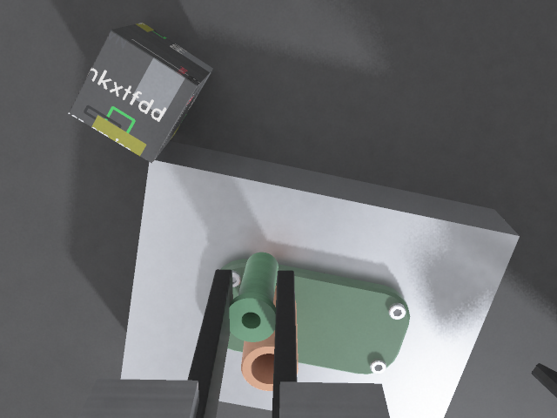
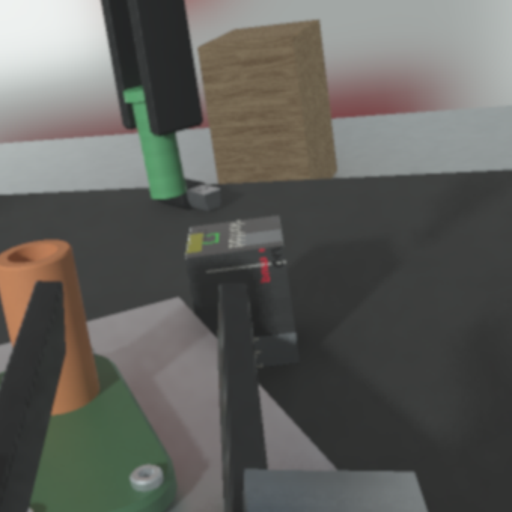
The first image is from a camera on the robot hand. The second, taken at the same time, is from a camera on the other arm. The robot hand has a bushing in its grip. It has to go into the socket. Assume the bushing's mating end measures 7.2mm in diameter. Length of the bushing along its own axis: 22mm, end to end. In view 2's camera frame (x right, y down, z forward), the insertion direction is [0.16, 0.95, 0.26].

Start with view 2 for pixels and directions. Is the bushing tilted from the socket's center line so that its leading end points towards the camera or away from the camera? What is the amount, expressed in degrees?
towards, 3°

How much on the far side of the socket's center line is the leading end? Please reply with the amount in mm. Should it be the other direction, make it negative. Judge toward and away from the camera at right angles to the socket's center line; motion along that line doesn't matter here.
+13

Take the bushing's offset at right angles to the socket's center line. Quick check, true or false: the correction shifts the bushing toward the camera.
True

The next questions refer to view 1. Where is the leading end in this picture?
(262, 266)

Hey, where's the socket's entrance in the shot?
(269, 369)

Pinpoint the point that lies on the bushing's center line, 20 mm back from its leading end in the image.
(252, 315)

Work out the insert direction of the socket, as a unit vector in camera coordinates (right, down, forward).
[0.01, -0.37, 0.93]

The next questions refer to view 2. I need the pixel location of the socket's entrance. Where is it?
(32, 253)

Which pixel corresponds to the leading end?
(169, 193)

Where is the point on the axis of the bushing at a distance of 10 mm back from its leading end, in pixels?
(159, 145)

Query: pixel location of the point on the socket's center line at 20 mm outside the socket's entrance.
(10, 148)

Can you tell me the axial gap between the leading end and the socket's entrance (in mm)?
3 mm

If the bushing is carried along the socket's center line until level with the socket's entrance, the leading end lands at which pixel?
(171, 206)

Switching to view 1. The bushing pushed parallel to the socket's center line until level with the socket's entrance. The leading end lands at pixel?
(262, 260)
